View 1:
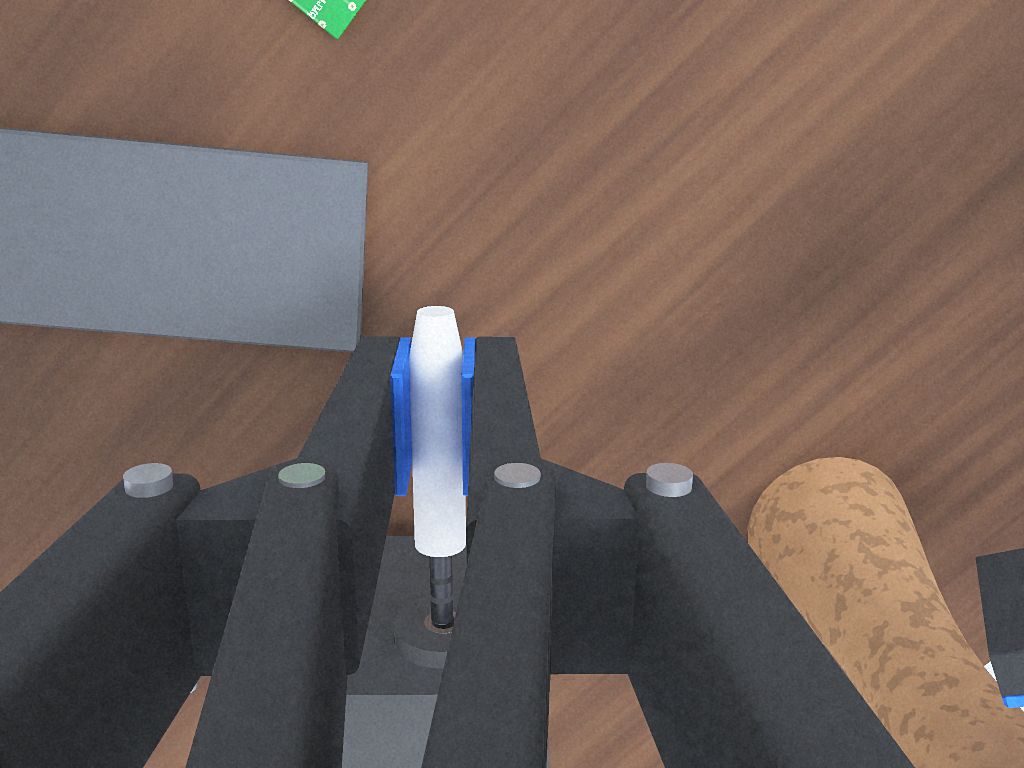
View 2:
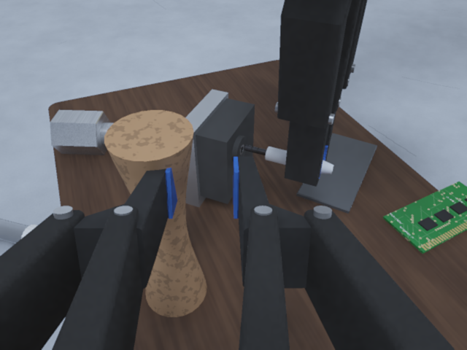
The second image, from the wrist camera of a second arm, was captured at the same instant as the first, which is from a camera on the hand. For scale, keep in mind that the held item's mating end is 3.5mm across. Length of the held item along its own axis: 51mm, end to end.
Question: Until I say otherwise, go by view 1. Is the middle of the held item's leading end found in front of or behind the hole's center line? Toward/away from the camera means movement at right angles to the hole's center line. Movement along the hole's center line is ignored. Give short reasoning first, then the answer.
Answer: View 1: leading end at (442, 620), hole at (444, 621)
View 2: leading end at (244, 147), hole at (241, 149)
Let g be the gap along the axis, d the offset away from view 1's camera, and s the offset to the right in view 1
s ≈ -0.3 mm
In view 1 it looks 0.2 mm out along the axis: 0.82 g + 0.57 d = 0.2
In view 2 it looks -1.8 mm across the axis (down is positive): 0.73 d + 0.68 s = -1.8
Solving: g = 1.8 mm, d = -2.2 mm
Answer: in front

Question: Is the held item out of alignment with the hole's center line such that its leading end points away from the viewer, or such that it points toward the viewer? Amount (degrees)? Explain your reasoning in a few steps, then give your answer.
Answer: If it were straight, the held item would be seen about 56° from end-on
It's seen about 56° from end-on
Its back end leans 56 - 56 = 0°
Answer: 0°

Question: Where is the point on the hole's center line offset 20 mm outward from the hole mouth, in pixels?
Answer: (441, 512)

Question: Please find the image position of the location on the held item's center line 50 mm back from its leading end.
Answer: (435, 321)

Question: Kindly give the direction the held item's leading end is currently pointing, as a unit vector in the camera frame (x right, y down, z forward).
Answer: [-0.01, 0.93, 0.36]

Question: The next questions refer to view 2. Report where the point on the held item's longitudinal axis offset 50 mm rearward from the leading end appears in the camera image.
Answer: (329, 168)

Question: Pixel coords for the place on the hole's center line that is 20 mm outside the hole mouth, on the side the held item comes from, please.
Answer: (274, 158)

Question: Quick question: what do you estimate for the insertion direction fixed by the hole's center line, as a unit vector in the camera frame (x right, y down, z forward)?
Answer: [-0.92, -0.26, 0.30]

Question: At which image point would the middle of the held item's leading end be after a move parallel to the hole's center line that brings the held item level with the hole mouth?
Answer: (242, 146)

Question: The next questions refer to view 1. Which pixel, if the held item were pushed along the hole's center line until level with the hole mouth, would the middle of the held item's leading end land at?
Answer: (442, 629)

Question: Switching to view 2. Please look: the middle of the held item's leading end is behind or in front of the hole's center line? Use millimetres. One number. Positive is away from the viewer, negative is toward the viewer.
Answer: -1.2
